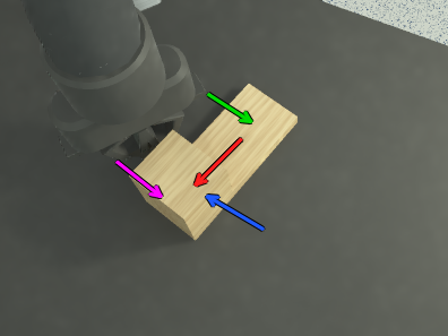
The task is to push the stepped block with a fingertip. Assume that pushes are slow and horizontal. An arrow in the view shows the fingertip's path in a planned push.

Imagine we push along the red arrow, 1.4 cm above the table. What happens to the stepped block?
It slides along with almost no turn.
